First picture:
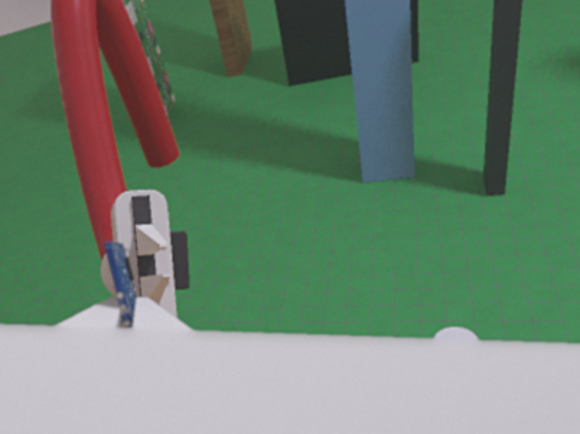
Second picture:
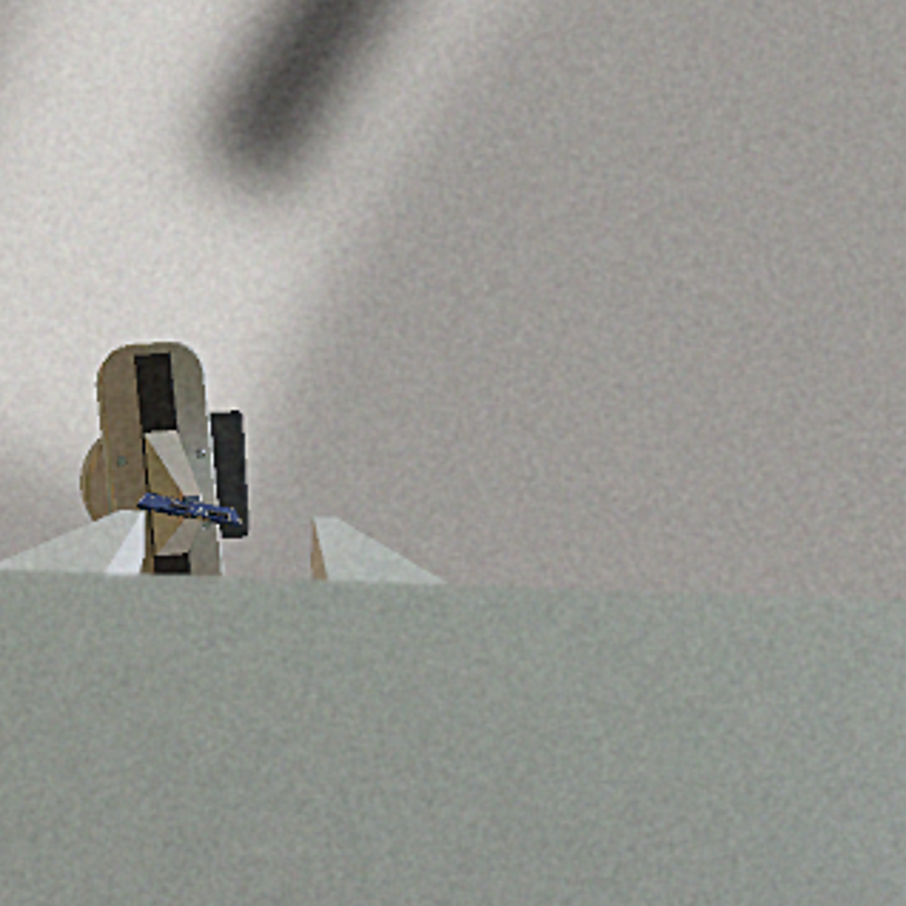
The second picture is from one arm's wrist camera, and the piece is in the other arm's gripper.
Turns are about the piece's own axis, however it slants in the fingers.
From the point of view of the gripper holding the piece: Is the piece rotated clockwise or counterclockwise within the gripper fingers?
Counterclockwise
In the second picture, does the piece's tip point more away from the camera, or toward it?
Toward
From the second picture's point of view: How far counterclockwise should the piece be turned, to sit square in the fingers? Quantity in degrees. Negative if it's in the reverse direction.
16
